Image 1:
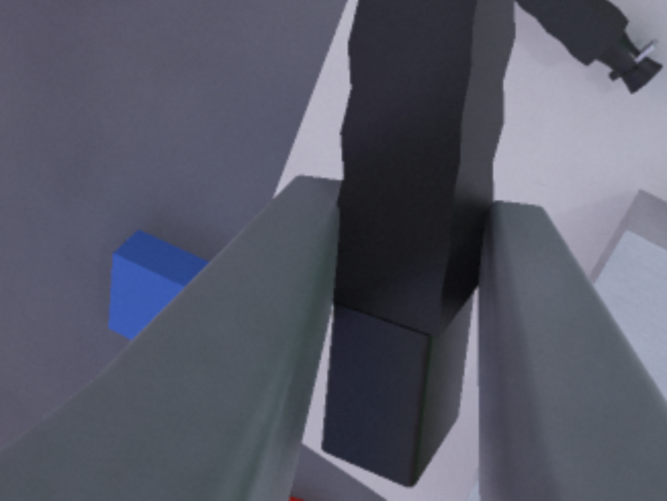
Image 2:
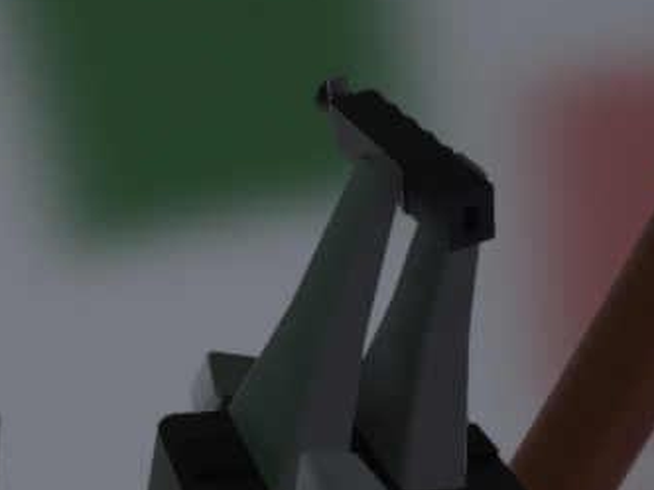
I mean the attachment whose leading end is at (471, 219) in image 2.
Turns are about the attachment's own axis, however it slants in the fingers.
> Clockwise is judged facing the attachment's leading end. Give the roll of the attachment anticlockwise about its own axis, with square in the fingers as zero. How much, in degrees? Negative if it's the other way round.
+20
